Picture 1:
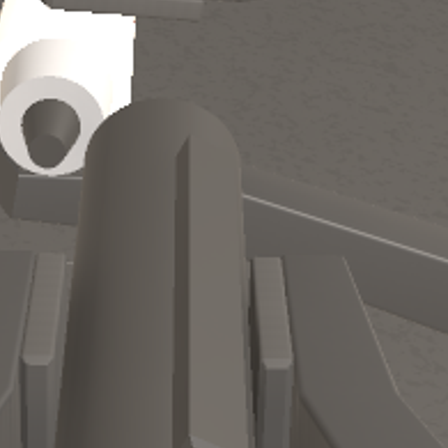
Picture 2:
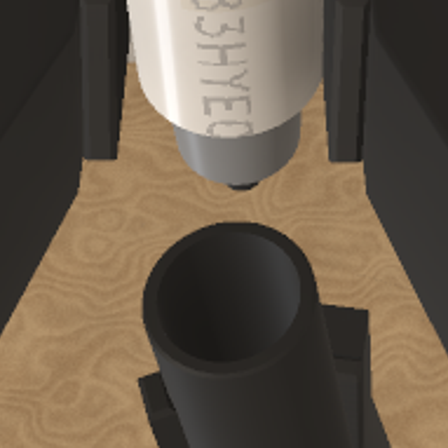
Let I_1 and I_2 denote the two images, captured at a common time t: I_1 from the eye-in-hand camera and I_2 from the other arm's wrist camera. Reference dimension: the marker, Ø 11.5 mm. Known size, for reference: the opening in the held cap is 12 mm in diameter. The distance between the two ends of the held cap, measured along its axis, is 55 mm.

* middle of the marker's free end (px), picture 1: (46, 151)
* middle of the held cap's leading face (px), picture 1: (162, 166)
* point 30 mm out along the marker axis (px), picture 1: (22, 301)
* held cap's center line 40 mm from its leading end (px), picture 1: (155, 427)
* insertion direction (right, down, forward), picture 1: [-0.03, -0.43, 0.90]
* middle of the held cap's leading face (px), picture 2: (228, 295)
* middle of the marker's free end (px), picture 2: (242, 174)
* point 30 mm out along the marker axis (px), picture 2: (258, 346)
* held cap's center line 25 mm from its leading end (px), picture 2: (269, 435)
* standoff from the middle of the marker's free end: 1 mm
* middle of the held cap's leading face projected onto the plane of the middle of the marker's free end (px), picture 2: (227, 286)
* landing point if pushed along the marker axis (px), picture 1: (162, 160)

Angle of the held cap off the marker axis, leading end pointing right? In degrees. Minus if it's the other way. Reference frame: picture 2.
-5.2

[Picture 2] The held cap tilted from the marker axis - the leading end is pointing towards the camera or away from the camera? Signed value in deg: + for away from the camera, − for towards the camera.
1.1

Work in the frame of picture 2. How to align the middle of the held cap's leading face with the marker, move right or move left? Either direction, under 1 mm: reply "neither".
right

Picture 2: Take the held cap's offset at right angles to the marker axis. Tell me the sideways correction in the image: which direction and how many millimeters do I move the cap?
Right, 2 mm

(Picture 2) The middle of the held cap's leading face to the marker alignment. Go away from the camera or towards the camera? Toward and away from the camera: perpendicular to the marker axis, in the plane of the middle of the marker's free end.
away

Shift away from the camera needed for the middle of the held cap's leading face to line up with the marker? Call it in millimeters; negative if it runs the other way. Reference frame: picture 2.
11

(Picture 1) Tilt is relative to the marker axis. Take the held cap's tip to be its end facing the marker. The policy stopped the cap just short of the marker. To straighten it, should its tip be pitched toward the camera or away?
Its tip should be pitched away from the camera.
